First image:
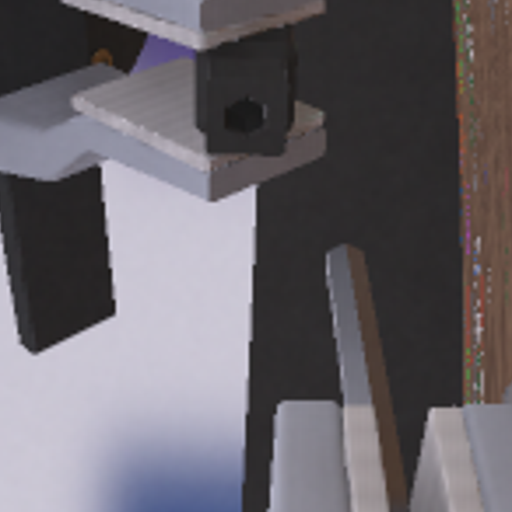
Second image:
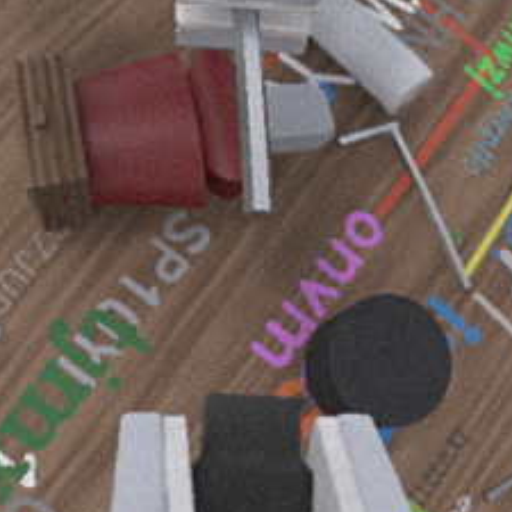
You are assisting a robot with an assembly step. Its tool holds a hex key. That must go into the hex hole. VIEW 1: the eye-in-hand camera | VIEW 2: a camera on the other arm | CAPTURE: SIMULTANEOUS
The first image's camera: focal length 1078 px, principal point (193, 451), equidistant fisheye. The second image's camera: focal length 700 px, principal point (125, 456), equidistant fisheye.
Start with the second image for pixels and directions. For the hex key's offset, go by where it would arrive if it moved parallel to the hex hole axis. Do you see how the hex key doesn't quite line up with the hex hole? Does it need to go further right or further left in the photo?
It needs to go further left.

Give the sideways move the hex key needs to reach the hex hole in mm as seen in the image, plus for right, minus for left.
-1 mm

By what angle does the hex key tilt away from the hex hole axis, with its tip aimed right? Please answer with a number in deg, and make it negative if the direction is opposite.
2

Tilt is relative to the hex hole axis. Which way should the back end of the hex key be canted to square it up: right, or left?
It should be canted right.

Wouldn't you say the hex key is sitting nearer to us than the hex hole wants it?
No

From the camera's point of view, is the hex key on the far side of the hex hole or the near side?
The far side

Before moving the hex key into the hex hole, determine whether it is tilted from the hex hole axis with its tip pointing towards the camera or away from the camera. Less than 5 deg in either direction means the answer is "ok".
ok

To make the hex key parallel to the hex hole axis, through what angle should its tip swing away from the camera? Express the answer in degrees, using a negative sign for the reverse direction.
-1

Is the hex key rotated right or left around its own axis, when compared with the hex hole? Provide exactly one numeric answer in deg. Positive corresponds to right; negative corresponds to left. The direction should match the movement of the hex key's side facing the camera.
3
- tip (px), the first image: (344, 259)
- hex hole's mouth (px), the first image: (246, 118)
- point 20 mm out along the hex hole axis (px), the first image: (251, 207)
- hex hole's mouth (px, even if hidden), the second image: (250, 401)
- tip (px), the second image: (259, 216)
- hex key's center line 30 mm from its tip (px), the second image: (247, 36)
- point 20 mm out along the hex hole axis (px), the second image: (253, 232)
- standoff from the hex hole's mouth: 2.6 cm
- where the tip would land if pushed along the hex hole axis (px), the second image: (256, 412)
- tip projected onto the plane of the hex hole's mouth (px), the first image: (323, 134)
